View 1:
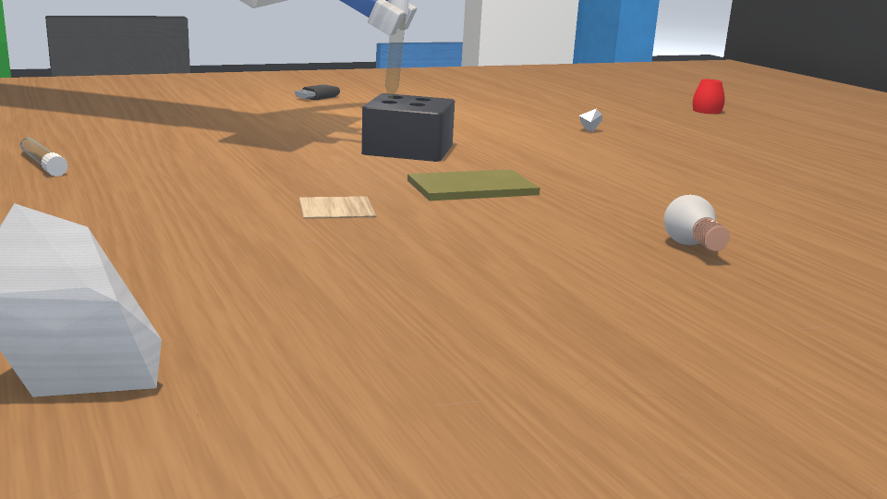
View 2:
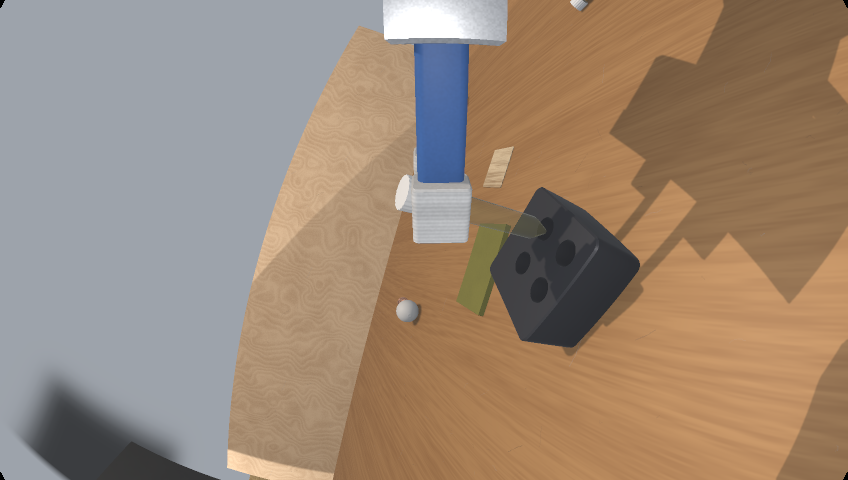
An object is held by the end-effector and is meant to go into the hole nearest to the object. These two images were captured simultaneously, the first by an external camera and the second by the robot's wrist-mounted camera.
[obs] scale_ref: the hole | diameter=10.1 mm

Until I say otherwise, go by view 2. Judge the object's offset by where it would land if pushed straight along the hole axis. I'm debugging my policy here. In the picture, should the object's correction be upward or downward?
Upward

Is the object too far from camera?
No

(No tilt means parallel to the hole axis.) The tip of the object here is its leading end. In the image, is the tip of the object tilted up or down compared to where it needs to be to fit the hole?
up

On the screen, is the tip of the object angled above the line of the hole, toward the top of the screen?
Yes

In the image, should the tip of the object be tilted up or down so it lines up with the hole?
down

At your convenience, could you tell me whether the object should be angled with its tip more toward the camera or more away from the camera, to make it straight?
Toward
